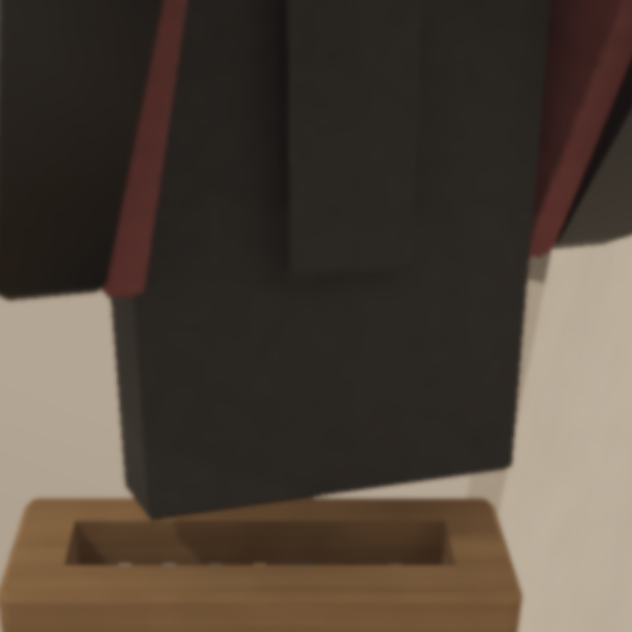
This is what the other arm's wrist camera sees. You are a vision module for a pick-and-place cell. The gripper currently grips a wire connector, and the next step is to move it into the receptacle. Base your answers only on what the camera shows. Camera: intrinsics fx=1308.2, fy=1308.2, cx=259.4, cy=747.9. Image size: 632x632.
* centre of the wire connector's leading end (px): (320, 481)
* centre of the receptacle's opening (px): (259, 542)
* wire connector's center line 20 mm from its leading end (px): (322, 64)
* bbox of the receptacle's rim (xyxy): [63, 520, 456, 565]
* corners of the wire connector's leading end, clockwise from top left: (125, 491), (470, 444), (512, 471), (148, 523)
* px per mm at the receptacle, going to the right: 18.3
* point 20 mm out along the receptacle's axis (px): (259, 148)
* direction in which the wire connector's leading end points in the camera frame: [0.02, 0.86, 0.52]
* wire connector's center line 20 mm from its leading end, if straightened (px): (332, 70)
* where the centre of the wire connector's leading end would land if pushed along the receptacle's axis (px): (319, 530)
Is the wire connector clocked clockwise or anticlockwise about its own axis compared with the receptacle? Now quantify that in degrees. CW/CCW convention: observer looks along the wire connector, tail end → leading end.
anticlockwise, 19°
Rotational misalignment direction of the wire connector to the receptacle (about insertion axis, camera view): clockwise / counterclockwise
counterclockwise
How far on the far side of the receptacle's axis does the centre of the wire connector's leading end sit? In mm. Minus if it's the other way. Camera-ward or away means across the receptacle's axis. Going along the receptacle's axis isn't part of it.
1.5
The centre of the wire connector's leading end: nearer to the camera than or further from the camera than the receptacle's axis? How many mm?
further, 1.5 mm
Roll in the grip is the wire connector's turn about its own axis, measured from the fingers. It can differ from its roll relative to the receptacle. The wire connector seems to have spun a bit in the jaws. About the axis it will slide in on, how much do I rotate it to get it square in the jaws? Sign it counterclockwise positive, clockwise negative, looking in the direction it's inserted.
9°
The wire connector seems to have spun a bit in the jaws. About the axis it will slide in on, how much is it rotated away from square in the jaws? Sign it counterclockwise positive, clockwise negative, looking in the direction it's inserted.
-9°
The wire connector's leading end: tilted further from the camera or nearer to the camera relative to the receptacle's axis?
nearer
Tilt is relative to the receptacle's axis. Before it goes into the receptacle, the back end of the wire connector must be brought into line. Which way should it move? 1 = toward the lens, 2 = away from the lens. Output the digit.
1
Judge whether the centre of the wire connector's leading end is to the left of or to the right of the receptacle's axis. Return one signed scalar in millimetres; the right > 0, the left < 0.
3.3
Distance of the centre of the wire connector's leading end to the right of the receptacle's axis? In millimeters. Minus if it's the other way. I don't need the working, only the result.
3.3
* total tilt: 6°
